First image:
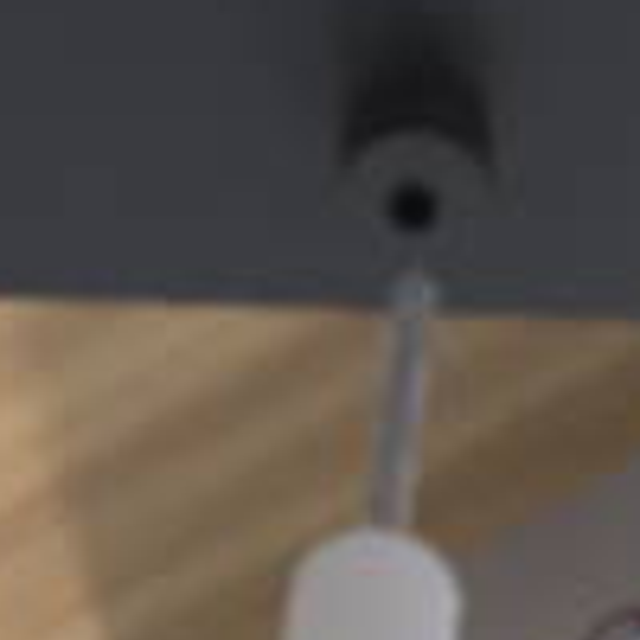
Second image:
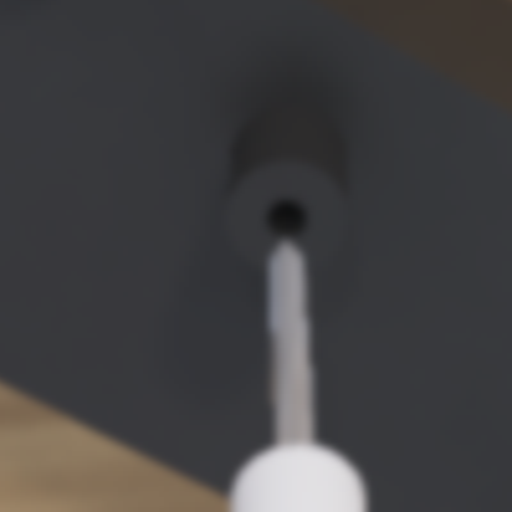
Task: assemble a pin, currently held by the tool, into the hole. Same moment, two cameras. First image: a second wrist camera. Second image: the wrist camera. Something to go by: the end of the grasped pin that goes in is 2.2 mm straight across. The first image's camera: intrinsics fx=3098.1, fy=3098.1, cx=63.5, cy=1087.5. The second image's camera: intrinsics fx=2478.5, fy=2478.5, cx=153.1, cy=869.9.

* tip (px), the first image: (417, 264)
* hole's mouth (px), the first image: (412, 207)
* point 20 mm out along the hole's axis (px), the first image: (403, 385)
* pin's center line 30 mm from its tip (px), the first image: (378, 568)
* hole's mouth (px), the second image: (286, 218)
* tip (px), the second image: (285, 242)
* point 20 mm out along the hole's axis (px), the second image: (280, 360)
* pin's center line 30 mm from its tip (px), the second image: (296, 477)
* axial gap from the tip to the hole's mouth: 5 mm
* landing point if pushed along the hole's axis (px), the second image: (287, 207)
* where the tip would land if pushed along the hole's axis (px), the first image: (419, 220)
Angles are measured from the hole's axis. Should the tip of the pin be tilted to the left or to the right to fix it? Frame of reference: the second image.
The tip should be tilted to the right.
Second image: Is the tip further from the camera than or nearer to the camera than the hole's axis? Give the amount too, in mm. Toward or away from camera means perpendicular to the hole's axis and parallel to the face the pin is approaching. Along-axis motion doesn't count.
nearer, 1 mm
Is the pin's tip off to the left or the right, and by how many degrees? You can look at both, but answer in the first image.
The right, 2°
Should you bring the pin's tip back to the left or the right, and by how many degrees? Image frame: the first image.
The left, 2°
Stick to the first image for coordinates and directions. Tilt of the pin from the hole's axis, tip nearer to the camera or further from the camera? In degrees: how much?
nearer, 1 degree
